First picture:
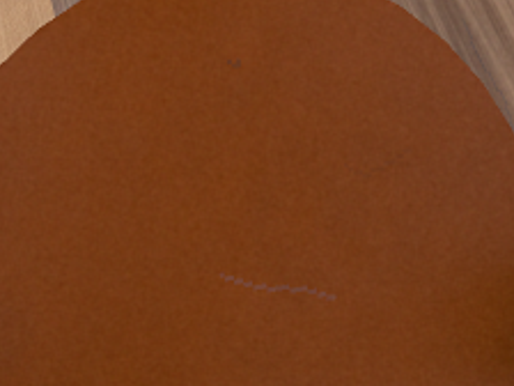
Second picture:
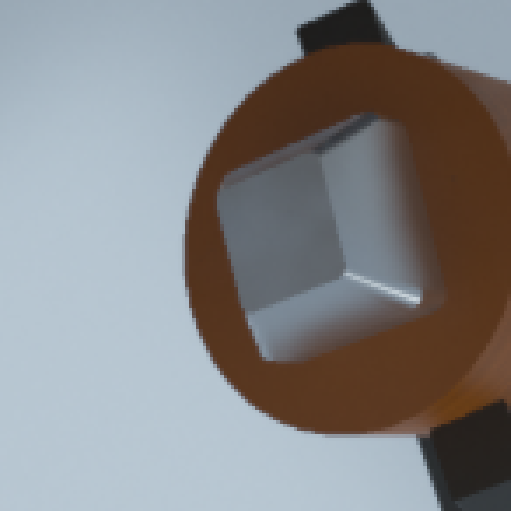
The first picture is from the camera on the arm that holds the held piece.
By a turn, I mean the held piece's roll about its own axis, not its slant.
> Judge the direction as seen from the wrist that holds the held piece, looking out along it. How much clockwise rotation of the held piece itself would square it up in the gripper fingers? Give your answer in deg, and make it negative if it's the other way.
8

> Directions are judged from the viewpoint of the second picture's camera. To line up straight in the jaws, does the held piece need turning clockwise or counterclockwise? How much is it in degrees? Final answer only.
Counterclockwise, 8°

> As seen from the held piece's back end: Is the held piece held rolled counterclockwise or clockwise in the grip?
Counterclockwise
